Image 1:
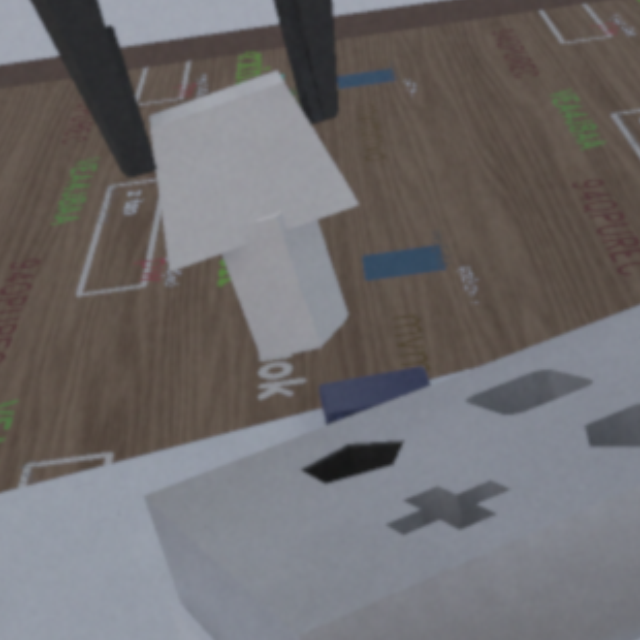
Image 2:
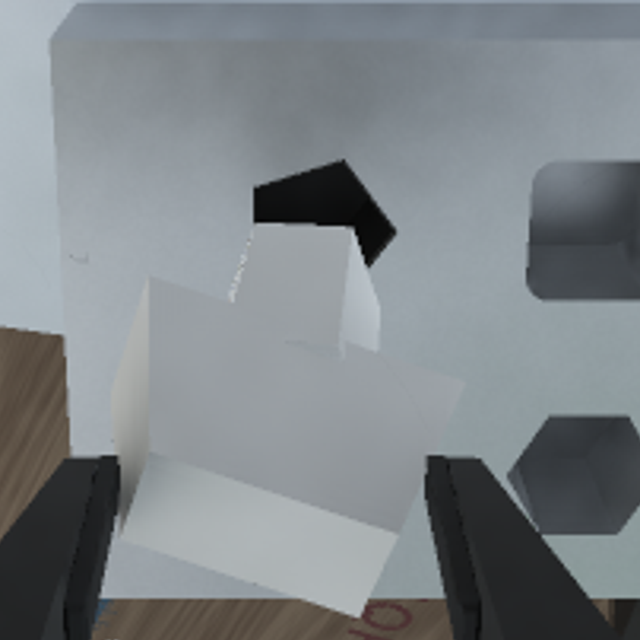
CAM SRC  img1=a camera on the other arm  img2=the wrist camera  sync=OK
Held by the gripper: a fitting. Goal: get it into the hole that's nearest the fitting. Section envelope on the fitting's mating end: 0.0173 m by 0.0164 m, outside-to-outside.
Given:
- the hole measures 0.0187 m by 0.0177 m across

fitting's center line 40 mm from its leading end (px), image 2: [258, 527]
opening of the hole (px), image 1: [354, 460]
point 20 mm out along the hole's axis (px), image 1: [325, 353]
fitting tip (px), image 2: [304, 280]
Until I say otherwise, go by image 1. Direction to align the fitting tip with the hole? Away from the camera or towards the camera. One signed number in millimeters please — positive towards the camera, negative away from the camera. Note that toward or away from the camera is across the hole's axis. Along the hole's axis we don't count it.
2.5
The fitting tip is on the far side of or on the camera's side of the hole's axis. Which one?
far side
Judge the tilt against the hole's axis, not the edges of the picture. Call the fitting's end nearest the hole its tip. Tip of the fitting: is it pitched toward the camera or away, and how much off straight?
Away, 10°
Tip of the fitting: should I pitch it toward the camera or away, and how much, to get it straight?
Toward, 10°
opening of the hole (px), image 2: [318, 232]
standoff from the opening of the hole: 23.7 mm
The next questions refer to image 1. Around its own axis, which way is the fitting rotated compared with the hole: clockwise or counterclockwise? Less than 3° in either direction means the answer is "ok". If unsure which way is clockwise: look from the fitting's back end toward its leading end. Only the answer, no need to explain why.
clockwise
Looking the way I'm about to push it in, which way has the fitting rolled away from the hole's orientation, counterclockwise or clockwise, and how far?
Clockwise, 18°.
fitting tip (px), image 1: [299, 335]
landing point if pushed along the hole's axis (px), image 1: [335, 461]
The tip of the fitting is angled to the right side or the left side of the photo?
It is angled to the right side.
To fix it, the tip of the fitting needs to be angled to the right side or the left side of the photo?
It needs to be angled to the left side.
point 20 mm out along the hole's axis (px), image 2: [323, 295]
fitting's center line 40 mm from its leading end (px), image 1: [217, 106]
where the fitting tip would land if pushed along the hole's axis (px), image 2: [299, 207]
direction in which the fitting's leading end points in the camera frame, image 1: [0.29, 0.80, 0.53]
